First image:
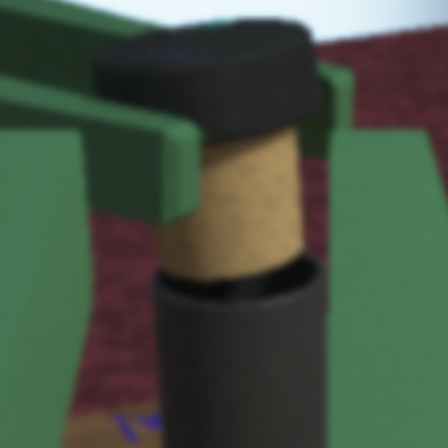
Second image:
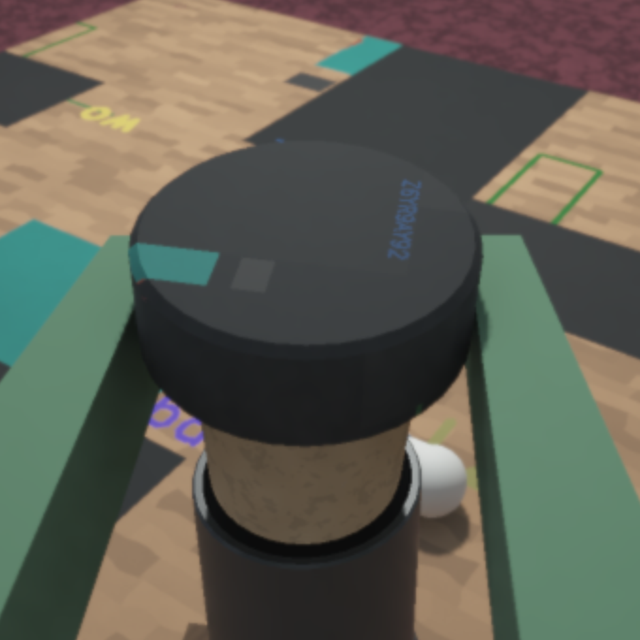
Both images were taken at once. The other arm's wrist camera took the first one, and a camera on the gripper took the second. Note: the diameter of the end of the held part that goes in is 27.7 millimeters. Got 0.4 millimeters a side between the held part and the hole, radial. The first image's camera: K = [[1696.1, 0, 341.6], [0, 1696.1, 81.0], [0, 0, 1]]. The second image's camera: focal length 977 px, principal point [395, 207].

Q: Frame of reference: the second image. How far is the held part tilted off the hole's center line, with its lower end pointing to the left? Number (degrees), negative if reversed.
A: 1.6

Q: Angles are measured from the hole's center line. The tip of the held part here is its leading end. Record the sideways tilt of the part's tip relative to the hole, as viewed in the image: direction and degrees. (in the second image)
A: Left, 1.6°

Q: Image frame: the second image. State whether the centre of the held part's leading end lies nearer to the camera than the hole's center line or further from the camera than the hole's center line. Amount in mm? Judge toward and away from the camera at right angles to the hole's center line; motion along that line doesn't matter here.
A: 1.5 mm nearer

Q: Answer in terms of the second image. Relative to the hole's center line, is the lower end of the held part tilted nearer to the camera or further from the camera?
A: further

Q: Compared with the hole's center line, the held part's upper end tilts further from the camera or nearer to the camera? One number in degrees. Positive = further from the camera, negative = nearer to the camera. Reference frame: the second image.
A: -4.8
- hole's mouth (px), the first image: [239, 273]
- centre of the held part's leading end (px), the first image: [231, 252]
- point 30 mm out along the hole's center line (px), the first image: [231, 109]
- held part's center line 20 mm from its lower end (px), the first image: [216, 144]
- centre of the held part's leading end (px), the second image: [306, 462]
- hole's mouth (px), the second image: [307, 472]
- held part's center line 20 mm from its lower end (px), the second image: [307, 352]
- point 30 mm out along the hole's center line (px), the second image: [302, 293]
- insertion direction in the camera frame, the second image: [-0.02, 0.86, 0.51]
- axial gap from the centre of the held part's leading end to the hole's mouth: 3.5 mm
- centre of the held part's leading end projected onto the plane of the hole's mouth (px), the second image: [306, 480]
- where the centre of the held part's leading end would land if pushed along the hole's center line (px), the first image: [232, 271]

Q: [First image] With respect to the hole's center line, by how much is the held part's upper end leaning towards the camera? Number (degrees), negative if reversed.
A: -1.4

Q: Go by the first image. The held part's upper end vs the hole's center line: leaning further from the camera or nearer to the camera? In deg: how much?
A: 1.4° further
